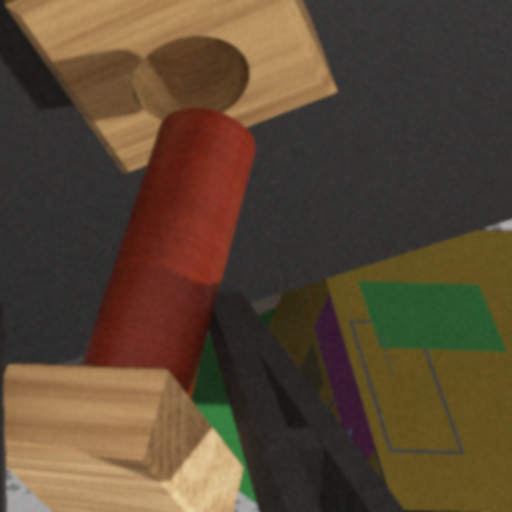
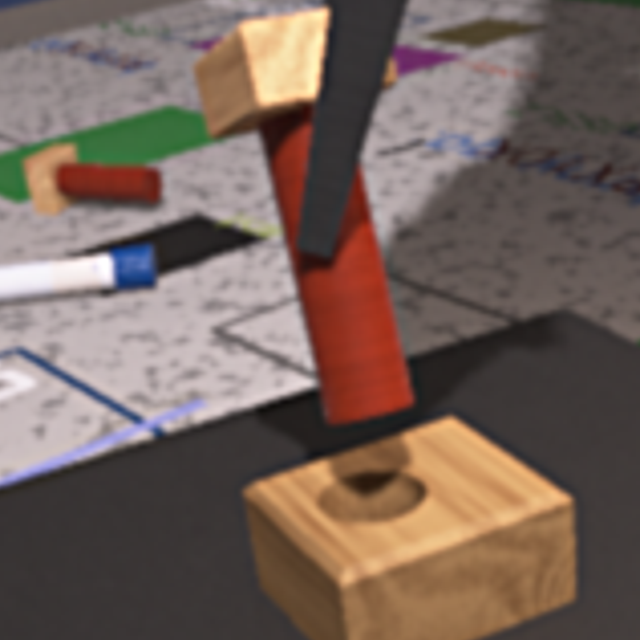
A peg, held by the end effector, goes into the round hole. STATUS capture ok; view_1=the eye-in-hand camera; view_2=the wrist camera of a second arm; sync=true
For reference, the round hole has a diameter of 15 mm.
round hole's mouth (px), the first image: (190, 81)
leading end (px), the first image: (206, 140)
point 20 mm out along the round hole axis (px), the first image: (215, 193)
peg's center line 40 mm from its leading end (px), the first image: (118, 437)
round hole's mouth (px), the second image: (371, 496)
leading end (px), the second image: (370, 413)
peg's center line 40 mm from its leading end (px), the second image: (296, 89)
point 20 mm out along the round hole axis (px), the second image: (354, 356)
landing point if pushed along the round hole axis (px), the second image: (380, 495)
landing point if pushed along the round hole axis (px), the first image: (191, 74)

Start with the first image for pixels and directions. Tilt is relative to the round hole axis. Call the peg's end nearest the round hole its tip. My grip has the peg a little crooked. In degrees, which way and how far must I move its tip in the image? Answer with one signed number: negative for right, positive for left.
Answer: 22°

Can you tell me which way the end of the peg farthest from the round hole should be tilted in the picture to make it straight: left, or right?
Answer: Right

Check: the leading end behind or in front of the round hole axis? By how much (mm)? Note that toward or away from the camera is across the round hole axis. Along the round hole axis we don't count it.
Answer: in front, 1.1 mm

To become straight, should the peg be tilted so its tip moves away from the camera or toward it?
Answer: It should be tilted so its tip moves away from the camera.
